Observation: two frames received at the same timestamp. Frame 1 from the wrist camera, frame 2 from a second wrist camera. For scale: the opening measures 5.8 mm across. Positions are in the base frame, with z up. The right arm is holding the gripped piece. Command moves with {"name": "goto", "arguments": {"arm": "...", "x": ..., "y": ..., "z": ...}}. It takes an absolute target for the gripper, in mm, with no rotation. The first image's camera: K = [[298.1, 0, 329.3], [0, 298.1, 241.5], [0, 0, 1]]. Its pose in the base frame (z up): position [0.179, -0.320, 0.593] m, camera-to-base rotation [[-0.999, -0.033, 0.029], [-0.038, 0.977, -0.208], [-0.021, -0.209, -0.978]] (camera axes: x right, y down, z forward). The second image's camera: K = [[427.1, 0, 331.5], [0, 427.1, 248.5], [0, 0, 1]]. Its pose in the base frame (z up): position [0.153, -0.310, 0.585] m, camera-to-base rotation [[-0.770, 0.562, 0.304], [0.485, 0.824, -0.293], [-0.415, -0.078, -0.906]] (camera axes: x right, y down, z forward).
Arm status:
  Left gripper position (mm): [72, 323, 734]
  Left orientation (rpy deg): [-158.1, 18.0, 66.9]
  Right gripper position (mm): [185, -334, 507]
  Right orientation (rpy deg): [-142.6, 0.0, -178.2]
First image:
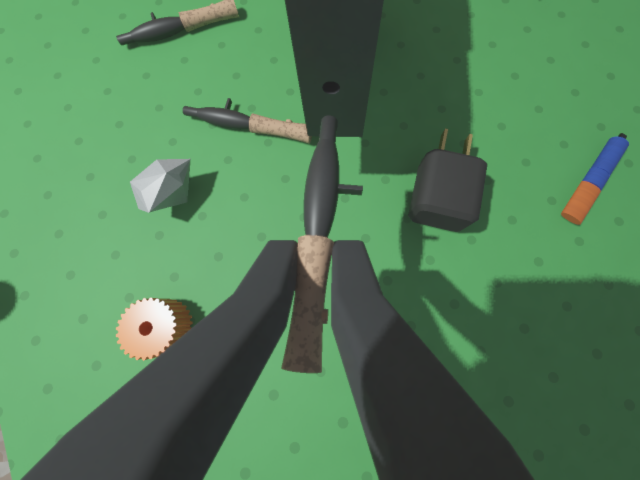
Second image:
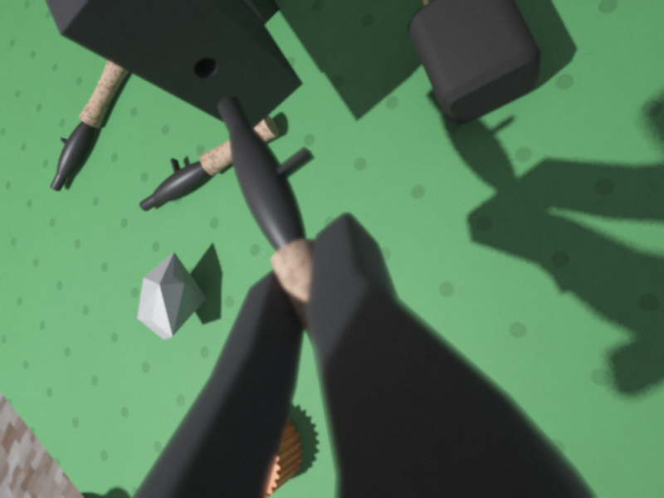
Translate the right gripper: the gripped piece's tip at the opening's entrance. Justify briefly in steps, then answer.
Now at [185, -334, 507]
Move by [0, -11, 1]
x: 185 + 0 = 185
y: -334 - 11 = -345
z: 507 + 1 = 508
So: {"name": "goto", "arguments": {"arm": "right", "x": 185, "y": -345, "z": 508}}

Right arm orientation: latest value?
[-142.6, 0.0, -178.2]
